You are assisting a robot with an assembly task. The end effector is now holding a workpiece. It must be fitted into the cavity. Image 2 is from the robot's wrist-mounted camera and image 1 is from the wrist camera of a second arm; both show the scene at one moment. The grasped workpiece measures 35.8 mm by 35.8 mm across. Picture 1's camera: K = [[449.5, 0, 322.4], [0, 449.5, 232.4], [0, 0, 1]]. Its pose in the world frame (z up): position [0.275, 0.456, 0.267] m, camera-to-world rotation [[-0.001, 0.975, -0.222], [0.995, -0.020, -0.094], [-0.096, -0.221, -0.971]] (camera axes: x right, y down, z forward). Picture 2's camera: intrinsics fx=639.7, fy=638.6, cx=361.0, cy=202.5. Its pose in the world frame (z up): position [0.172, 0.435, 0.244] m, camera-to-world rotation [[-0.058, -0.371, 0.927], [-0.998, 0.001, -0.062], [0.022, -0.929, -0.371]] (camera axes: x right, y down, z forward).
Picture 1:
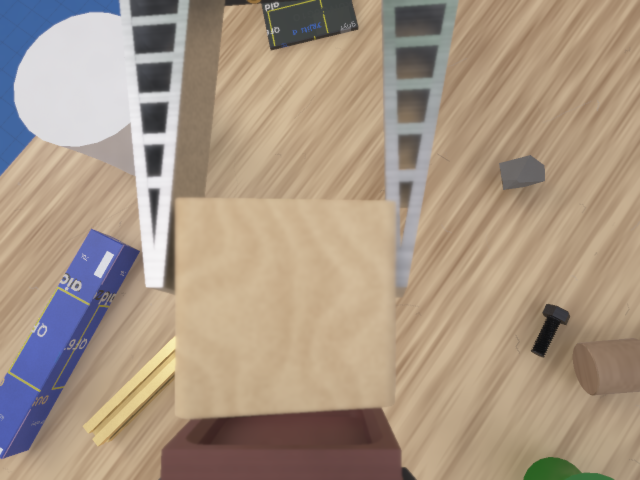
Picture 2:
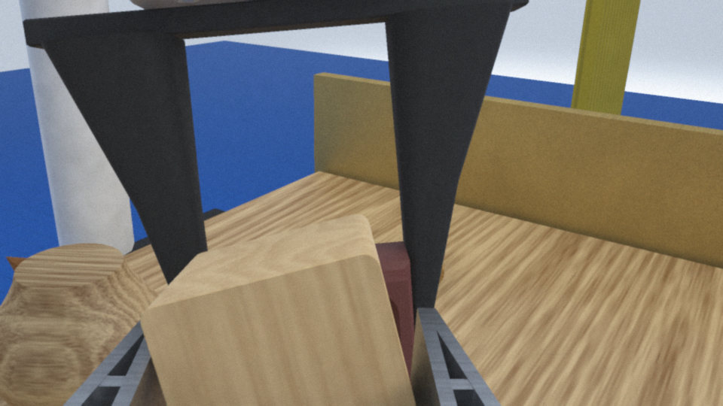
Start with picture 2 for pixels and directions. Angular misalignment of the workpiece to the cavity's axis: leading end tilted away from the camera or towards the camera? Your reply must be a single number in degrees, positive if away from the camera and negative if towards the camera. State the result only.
6.4
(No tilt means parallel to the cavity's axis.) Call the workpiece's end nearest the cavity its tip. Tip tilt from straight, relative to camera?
6.4° away from the camera.
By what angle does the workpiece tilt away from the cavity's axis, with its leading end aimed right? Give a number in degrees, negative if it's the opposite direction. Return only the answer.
1.2
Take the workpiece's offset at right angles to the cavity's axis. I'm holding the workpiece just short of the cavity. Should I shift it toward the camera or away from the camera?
I should shift it away from the camera.
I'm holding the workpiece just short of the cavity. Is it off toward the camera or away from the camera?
It's off toward the camera.
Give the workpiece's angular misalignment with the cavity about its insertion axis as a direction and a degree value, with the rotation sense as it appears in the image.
anticlockwise 9.2 deg
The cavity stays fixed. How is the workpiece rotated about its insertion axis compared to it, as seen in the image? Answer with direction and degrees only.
counterclockwise 9.2 degrees
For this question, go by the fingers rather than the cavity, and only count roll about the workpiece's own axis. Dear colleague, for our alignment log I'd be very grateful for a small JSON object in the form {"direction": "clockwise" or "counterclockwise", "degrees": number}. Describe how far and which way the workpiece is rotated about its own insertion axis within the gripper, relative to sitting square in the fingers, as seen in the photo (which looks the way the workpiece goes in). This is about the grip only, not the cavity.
{"direction": "counterclockwise", "degrees": 16.1}
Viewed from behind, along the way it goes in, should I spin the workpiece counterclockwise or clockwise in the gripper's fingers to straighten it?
clockwise
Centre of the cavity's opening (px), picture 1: (290, 414)
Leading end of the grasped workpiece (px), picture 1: (282, 376)
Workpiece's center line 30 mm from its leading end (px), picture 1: (282, 224)
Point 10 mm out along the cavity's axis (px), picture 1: (290, 372)
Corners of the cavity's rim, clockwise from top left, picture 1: (229, 395), (359, 395), (374, 441), (191, 441)
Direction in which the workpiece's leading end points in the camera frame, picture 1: [0.00, 1.00, 0.00]
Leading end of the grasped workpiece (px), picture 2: (301, 317)
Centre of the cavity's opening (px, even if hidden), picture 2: (314, 383)
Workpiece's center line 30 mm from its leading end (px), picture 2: (290, 382)
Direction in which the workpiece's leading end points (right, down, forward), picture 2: [-0.04, -0.15, 0.99]
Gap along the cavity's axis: 13.6 mm
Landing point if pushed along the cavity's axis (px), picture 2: (303, 291)
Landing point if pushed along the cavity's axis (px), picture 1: (281, 449)
